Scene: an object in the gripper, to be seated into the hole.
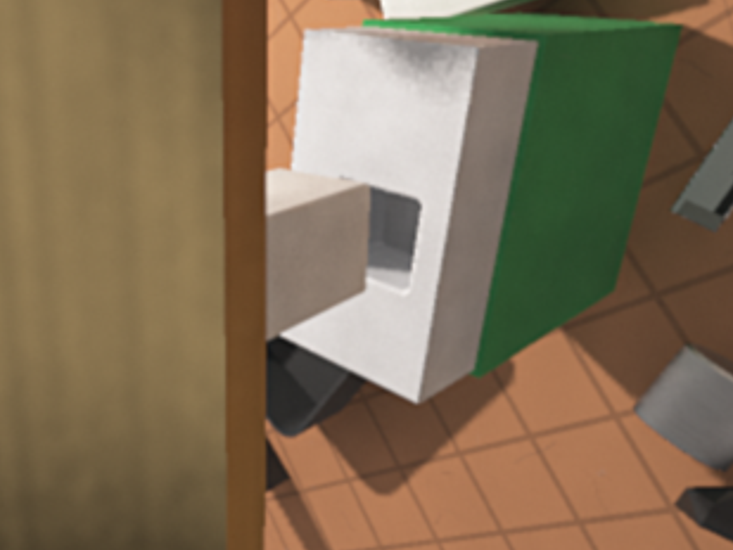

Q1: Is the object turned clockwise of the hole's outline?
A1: No.
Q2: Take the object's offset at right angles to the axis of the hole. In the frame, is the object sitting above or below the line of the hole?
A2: Above
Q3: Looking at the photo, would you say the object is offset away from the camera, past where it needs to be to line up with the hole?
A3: No
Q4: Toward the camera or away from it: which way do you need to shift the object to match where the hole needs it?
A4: Away
